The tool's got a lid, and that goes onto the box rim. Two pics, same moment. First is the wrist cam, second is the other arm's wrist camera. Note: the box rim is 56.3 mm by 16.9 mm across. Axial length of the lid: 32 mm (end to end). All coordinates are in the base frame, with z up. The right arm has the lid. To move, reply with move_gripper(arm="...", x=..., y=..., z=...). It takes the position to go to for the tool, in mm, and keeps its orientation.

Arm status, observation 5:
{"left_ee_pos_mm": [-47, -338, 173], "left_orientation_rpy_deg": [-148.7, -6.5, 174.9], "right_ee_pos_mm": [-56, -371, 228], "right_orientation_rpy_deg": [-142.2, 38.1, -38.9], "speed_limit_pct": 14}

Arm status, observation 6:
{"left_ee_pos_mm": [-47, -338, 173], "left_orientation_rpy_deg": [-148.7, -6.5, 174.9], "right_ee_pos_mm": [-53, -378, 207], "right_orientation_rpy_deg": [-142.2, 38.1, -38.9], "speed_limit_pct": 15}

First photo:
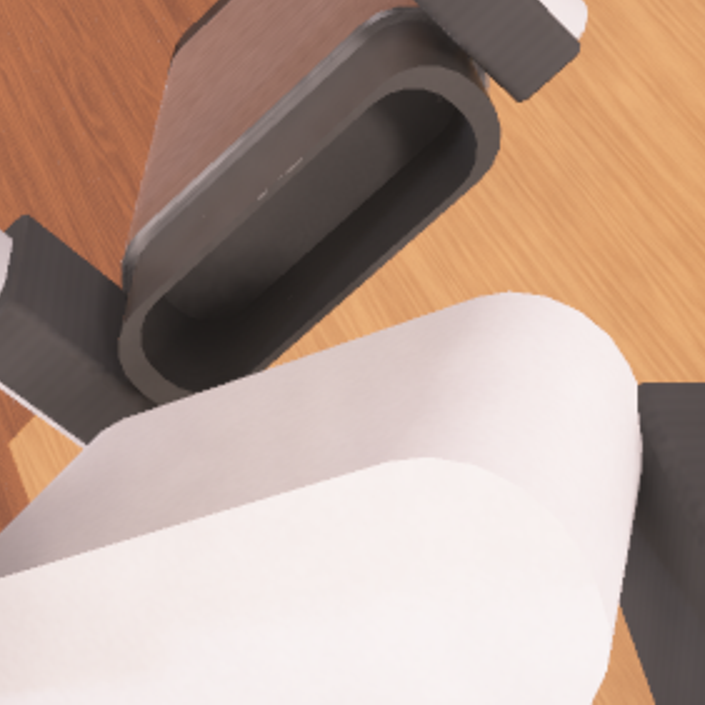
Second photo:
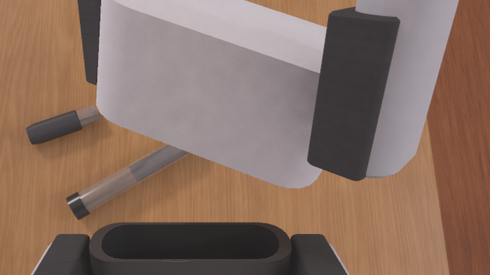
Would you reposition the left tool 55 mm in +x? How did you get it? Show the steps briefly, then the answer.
Now at [-47, -338, 173]
Move by [55, 0, 0]
x: -47 + 55 = 8
y: -338 + 0 = -338
z: 173 + 0 = 173
=> move_gripper(arm="left", x=8, y=-338, z=173)

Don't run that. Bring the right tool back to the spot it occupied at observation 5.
move_gripper(arm="right", x=-56, y=-371, z=228)
